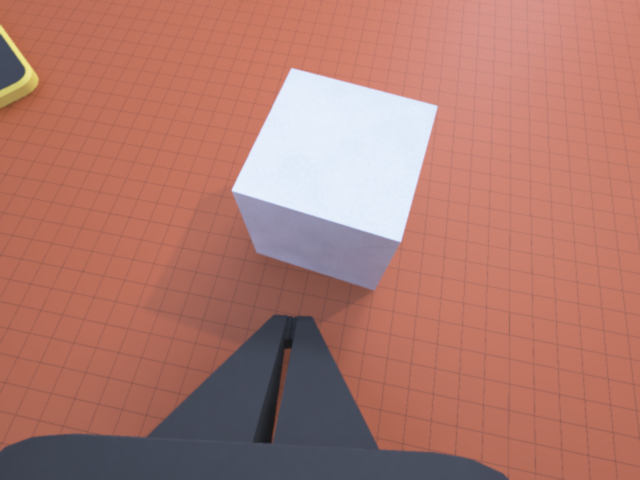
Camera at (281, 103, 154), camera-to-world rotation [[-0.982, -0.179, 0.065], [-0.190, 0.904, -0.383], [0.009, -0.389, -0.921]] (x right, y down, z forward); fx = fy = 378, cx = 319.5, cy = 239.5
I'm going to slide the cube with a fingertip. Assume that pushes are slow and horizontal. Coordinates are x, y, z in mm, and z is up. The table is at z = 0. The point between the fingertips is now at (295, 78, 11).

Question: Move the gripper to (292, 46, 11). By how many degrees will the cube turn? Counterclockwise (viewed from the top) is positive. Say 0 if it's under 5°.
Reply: 0

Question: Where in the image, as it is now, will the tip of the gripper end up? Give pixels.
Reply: (318, 244)

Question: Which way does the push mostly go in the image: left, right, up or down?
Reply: up

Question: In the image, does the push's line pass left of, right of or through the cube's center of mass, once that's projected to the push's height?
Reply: Through it

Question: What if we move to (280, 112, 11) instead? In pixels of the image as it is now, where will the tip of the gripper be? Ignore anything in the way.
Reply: (312, 430)

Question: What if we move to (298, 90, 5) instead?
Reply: (278, 353)
